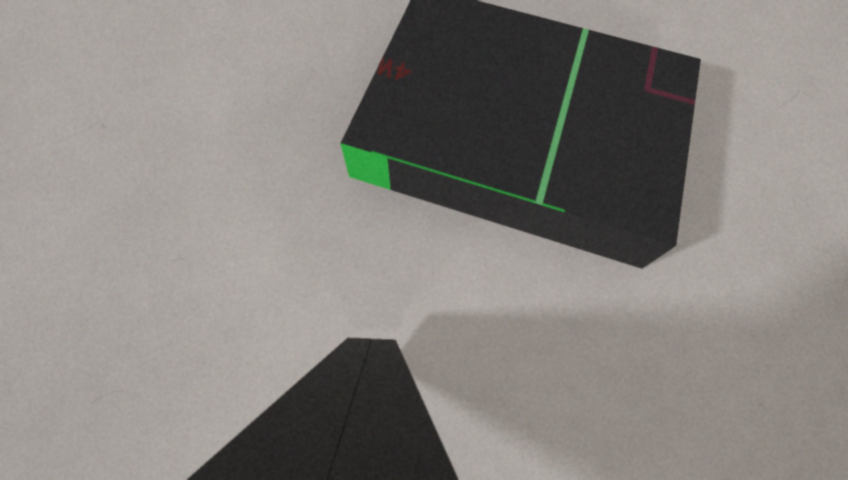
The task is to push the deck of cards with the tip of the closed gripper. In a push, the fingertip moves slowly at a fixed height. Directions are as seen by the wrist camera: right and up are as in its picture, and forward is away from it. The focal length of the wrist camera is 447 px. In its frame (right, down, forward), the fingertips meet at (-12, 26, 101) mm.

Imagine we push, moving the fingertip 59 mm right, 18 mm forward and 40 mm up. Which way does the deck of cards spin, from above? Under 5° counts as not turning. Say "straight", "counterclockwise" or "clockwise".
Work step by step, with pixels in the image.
The push goes from (372, 357) to (601, 187).
In the image, it goes mostly right.
The center of mass is at (523, 118).
The push's line passes below the center of mass.
Pushing right, below the center of mass, turns it counterclockwise.
Answer: counterclockwise
